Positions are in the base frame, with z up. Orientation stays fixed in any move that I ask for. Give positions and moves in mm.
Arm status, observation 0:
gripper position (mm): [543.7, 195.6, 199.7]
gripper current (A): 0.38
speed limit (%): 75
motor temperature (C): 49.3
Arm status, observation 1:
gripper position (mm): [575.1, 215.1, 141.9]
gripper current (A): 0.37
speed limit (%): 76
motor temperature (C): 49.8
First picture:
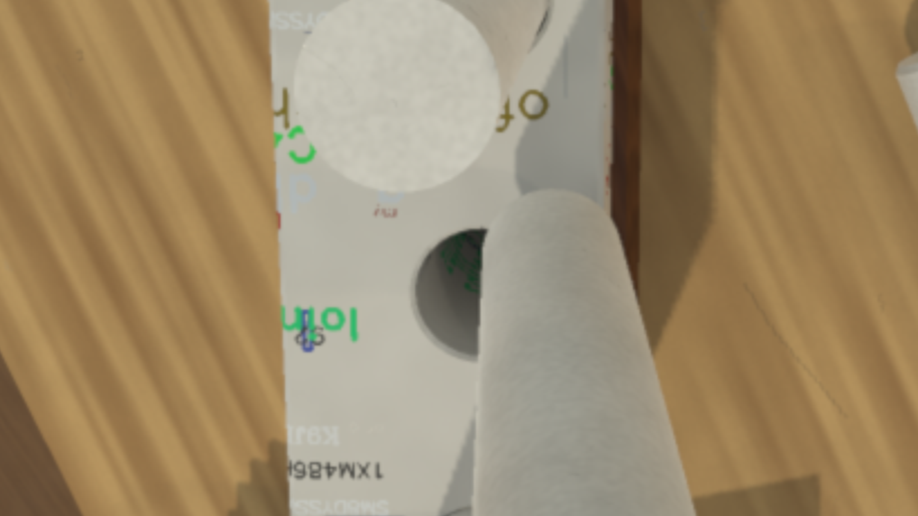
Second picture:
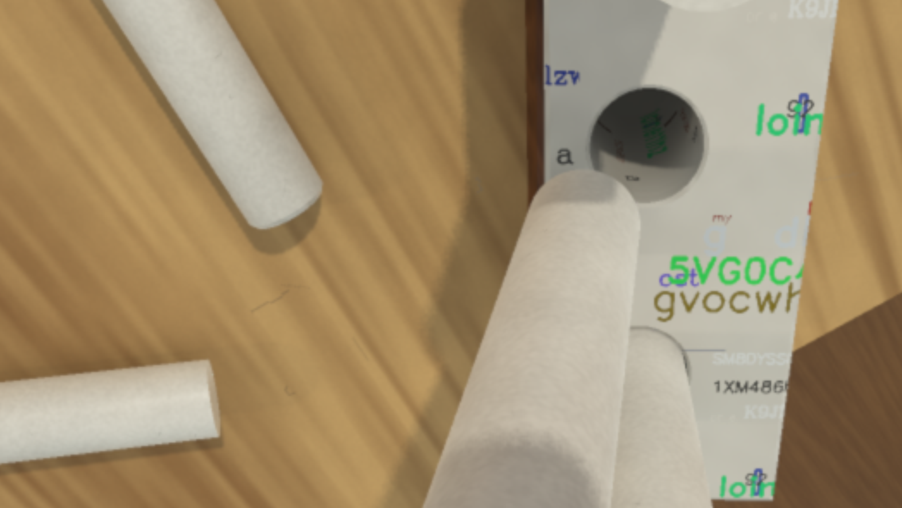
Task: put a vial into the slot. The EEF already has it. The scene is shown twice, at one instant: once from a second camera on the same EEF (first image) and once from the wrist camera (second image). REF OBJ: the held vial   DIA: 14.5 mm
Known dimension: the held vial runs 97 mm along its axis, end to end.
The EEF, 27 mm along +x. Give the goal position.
[602.1, 215.1, 141.9]
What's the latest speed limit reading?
76%
